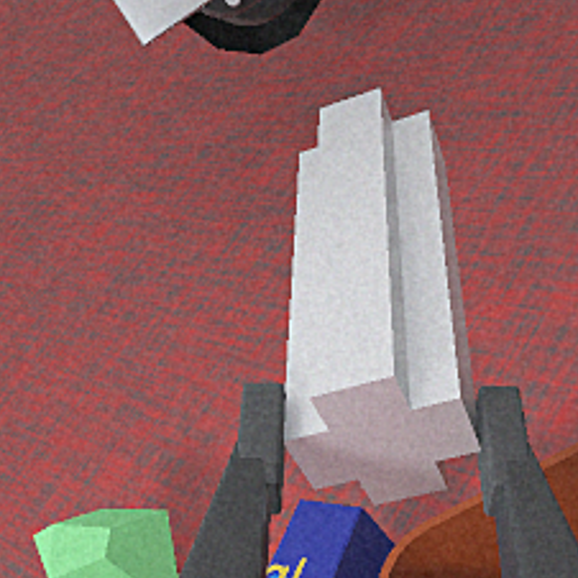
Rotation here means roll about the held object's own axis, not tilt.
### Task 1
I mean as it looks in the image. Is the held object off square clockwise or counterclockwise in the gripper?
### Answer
Counterclockwise
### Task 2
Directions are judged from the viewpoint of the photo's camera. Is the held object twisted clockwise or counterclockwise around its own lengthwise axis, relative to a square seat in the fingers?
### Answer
Counterclockwise
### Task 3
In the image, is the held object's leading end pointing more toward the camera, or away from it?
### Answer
Away
